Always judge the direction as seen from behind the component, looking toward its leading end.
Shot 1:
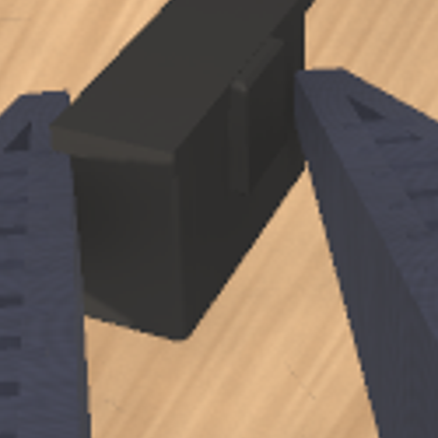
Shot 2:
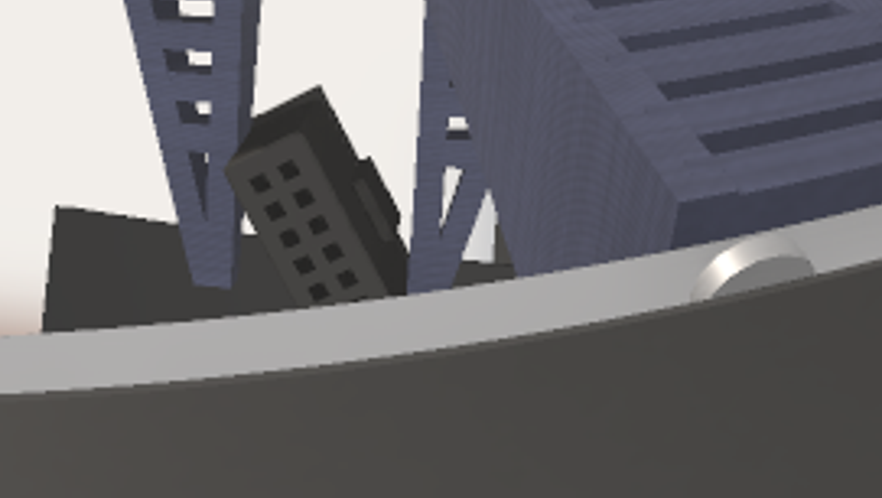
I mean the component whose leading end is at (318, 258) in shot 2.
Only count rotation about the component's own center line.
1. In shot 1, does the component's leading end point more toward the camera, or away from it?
away

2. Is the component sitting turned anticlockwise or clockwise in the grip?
clockwise
